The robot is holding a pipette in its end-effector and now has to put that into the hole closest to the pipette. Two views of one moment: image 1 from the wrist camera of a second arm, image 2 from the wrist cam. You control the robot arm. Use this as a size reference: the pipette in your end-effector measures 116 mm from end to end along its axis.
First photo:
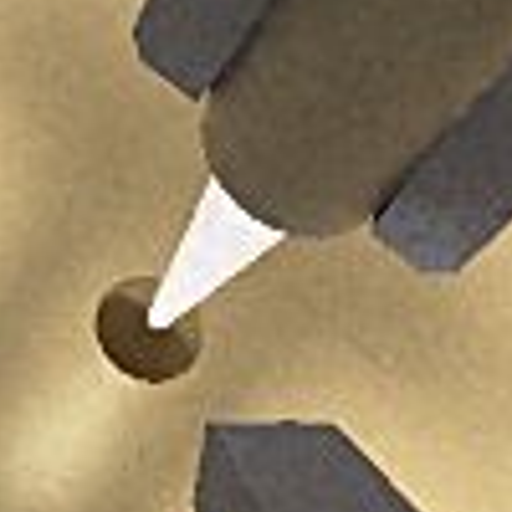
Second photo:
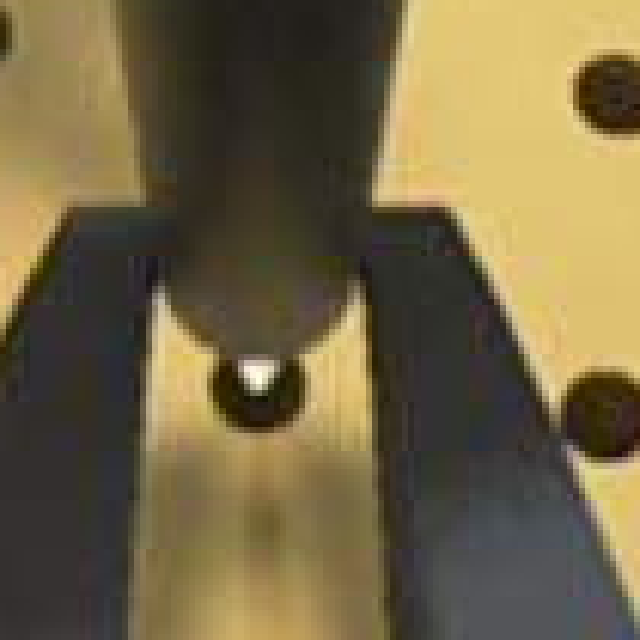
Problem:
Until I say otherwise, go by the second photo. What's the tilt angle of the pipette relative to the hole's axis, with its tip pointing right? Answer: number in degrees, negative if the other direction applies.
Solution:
0.0

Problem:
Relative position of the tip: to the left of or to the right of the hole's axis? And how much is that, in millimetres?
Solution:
0 mm
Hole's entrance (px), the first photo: (149,329)
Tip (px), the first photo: (158,317)
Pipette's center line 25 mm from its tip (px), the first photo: (244,211)
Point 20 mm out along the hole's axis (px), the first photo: (214,248)
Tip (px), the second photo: (258,380)
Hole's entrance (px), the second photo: (258,385)
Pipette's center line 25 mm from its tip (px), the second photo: (258,314)
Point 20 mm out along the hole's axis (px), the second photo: (258,335)
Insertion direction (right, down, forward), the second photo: [0.01, 0.39, 0.92]
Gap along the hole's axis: 3 mm
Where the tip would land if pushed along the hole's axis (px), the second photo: (258,386)
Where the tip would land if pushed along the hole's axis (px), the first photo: (150,328)
